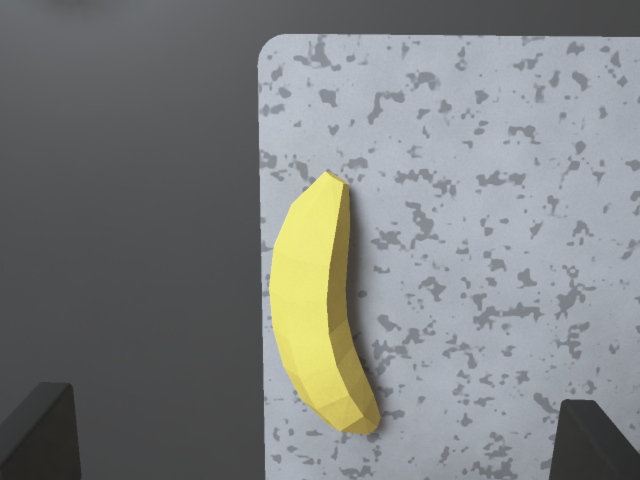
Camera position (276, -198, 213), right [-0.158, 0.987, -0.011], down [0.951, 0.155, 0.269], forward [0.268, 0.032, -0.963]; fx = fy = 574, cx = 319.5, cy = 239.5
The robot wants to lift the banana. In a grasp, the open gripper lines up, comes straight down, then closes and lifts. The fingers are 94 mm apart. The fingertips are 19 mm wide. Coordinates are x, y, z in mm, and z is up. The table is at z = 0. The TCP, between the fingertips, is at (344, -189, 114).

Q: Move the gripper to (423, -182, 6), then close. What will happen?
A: A finger catches its edge, and pushes it aside.

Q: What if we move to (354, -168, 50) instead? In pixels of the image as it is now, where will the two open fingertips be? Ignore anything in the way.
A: (230, 348) and (532, 358)
